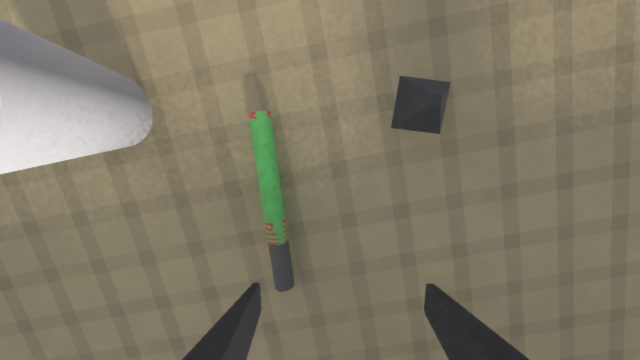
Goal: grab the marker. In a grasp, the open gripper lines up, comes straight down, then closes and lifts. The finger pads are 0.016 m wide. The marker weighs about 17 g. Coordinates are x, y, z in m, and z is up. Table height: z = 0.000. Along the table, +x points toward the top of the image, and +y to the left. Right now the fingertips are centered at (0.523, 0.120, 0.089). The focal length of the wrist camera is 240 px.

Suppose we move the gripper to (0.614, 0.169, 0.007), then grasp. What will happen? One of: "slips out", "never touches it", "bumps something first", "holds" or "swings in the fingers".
holds

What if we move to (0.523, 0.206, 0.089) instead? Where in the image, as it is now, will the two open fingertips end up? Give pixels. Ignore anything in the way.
(77, 295) and (240, 296)

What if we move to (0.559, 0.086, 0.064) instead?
(333, 206) and (476, 207)

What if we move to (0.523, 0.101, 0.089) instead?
(302, 296) and (466, 297)

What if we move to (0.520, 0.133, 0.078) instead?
(241, 287) and (389, 288)
